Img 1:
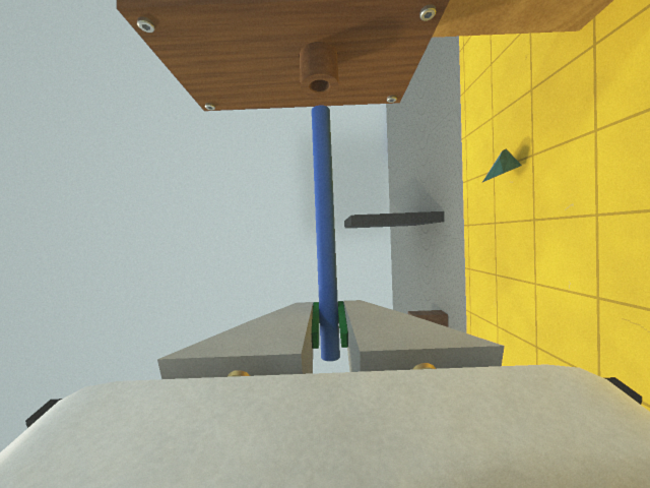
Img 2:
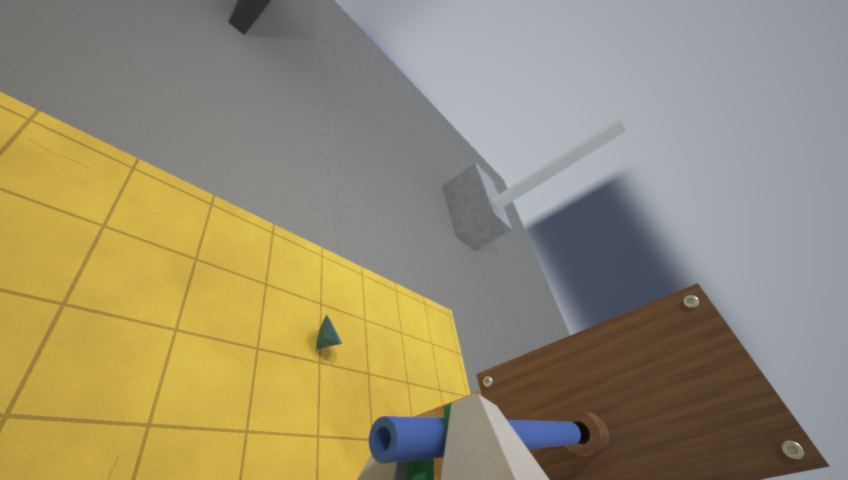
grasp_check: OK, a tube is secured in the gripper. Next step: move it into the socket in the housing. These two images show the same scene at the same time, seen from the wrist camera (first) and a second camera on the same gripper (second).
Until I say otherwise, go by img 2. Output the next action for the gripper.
It's lined up and straight, so push it straight in.
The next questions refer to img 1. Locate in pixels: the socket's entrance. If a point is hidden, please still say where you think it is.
[319, 86]
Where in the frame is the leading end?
[320, 110]
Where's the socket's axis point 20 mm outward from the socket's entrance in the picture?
[321, 137]
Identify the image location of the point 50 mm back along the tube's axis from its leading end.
[325, 239]
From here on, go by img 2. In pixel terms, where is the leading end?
[570, 433]
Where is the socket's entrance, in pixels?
[578, 432]
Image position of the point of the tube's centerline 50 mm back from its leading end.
[503, 435]
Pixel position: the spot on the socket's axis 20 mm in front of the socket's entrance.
[559, 433]
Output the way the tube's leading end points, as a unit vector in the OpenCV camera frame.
[0.62, 0.36, 0.70]
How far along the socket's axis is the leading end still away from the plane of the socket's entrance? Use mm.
9.3 mm
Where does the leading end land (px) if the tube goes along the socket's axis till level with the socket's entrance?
[578, 432]
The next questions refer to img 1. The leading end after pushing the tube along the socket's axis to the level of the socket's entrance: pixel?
[319, 86]
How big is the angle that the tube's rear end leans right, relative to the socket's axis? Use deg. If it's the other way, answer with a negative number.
0.1
